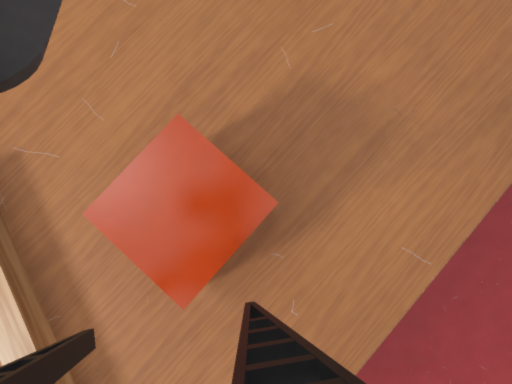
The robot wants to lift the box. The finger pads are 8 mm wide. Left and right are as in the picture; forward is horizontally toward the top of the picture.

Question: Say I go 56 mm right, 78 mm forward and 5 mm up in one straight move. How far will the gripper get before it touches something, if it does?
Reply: All the way
